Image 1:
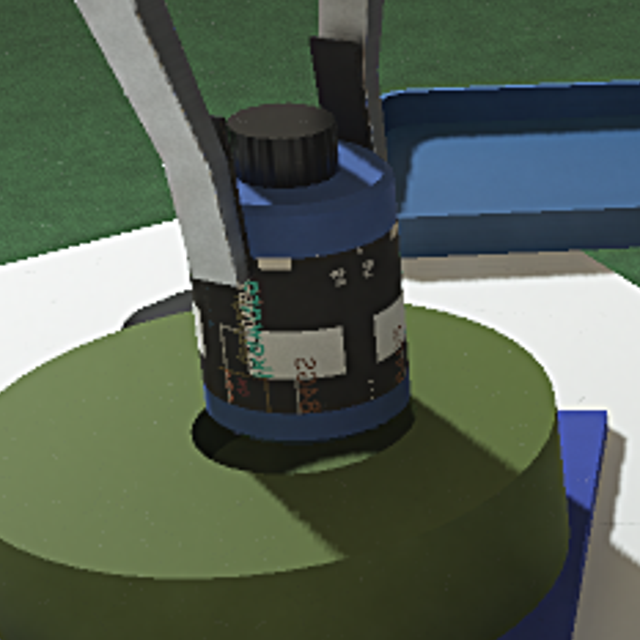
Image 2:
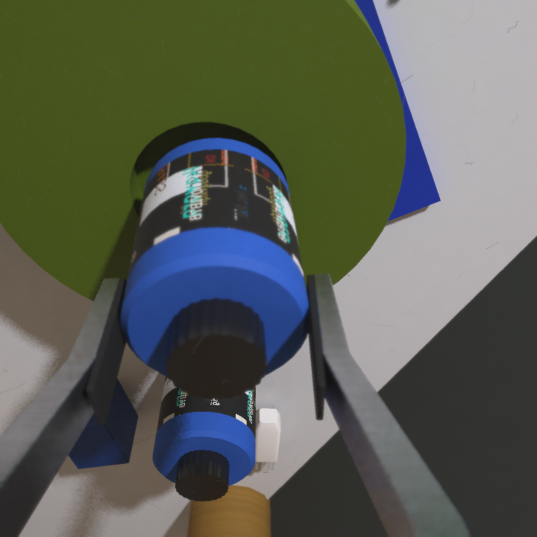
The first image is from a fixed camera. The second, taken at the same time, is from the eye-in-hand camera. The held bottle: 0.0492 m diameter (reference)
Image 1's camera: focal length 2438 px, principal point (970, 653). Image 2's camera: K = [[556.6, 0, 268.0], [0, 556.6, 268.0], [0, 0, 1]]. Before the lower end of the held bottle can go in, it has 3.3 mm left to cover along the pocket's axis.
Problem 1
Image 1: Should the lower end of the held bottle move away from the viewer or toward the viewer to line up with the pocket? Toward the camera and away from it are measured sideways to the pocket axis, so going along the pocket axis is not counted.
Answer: toward

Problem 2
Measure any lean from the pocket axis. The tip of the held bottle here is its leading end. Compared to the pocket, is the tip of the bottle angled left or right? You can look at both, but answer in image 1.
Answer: Left.

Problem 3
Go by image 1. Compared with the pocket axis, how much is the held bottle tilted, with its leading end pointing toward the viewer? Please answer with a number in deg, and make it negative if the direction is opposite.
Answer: 1
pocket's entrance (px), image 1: (305, 419)
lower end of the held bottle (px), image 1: (309, 403)
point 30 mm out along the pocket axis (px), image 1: (286, 310)
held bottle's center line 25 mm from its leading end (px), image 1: (300, 310)
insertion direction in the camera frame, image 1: [0.00, 0.83, 0.56]
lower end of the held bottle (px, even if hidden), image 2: (217, 200)
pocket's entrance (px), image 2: (209, 196)
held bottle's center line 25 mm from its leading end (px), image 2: (217, 246)
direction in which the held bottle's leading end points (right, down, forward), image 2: [-0.07, -0.65, 0.76]
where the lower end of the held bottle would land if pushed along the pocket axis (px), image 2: (218, 195)
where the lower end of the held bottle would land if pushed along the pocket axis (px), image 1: (311, 414)
